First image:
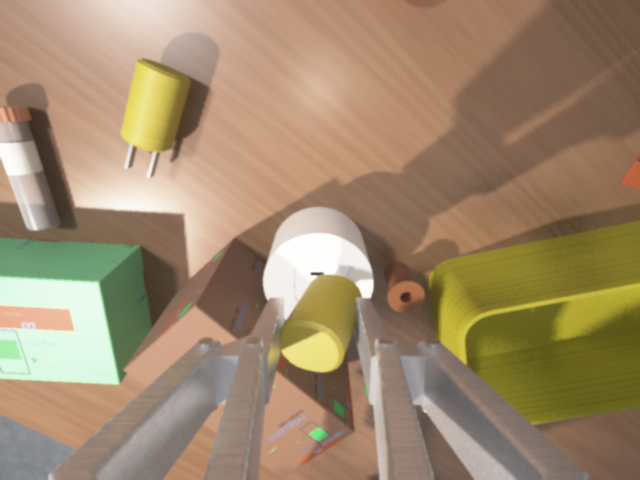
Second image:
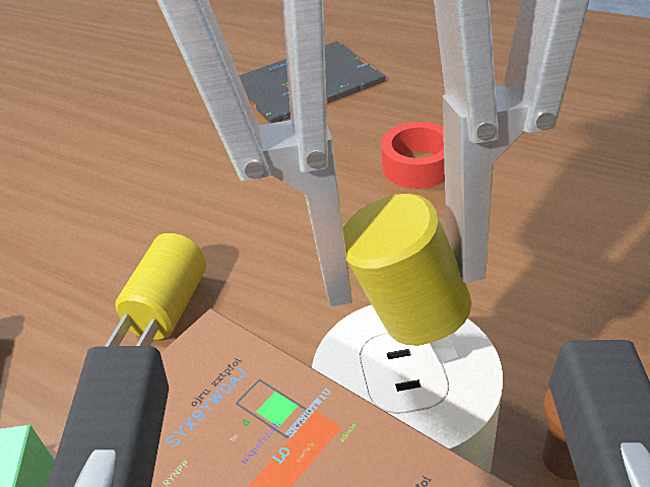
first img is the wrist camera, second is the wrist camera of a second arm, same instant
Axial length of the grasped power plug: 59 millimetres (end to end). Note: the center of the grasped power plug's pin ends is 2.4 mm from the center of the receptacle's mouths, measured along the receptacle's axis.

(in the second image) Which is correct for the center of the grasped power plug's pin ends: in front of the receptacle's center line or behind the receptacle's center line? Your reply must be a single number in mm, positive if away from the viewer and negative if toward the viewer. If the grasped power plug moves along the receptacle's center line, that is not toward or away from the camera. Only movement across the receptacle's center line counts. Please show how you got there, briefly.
The second image: tip at (443, 343), receptacle at (403, 369)
The first image: tip at (344, 277), receptacle at (317, 283)
Let g be the gap along the axis, d the offset away from the second image's camera, and s the offset to the right in the second image
s ≈ 12.7 mm
In the second image it looks 8.3 mm out along the axis: 0.6 g + 0.8 d - 0.04 s = 8.3
In the first image it looks -3.7 mm out along the axis: 0.5 g - 0.84 d + 0.22 s = -3.7
Solving: g = 2.4 mm, d = 9.2 mm
Answer: 9.2
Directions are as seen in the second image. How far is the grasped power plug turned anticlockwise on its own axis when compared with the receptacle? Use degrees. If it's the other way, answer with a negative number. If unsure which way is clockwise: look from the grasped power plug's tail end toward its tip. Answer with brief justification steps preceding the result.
Across its tip, its midline runs from (434, 346) to (452, 339)
Matched to the receptacle, that would run from (434, 346) to (452, 339)
So it's rolled about 0°
Answer: 0
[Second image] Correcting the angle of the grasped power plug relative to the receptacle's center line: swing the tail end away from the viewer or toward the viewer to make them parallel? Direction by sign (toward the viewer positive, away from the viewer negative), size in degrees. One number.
-6
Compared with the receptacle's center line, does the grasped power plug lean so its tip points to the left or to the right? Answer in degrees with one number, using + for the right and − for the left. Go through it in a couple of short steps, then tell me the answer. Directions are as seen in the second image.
Tip at (443, 343)
50 mm back along its center line: (396, 247)
If it were straight, that would be at (447, 229)
The difference has a component of 51.4 px to the left
At about 3.63 px/mm, that's 51.4 / 3.63 = 14.2 mm
Its tail end leans asin(14.2 / 50) = 16° that way, so its tip points to the right
Answer: 16
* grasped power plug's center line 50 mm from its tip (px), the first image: (315, 334)
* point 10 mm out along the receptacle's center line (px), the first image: (317, 293)
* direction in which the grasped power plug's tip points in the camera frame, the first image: [0.30, -0.39, 0.87]
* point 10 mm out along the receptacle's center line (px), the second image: (402, 350)
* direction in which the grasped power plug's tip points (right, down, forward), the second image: [0.38, 0.64, 0.67]
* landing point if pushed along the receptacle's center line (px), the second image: (443, 348)
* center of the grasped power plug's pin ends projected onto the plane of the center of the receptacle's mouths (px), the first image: (344, 275)
